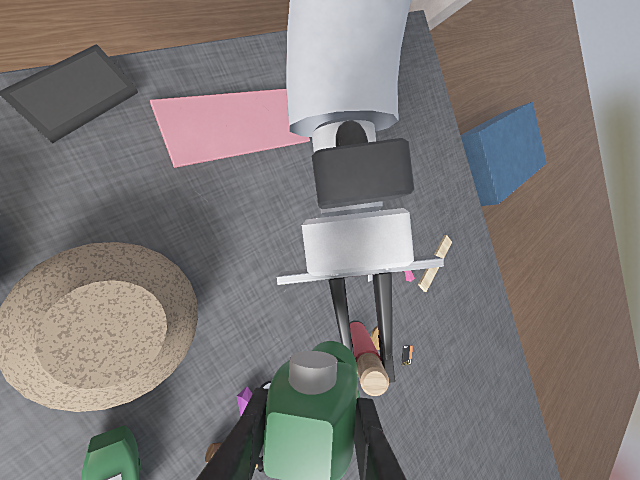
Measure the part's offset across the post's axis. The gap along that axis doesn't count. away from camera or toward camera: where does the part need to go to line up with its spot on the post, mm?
away from camera, 23.2 mm

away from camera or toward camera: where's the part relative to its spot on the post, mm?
toward camera, 23.2 mm

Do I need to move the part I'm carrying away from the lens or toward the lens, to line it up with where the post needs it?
I need to move it away from the lens.

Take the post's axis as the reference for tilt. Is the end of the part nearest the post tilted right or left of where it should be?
right

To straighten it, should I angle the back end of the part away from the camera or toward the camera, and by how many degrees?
Away from the camera, 3 degrees

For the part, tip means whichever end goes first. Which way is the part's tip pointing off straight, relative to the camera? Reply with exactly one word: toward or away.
away

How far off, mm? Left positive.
23.4 mm

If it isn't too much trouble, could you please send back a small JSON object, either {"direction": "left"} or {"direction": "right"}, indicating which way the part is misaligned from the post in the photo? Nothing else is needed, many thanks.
{"direction": "left"}
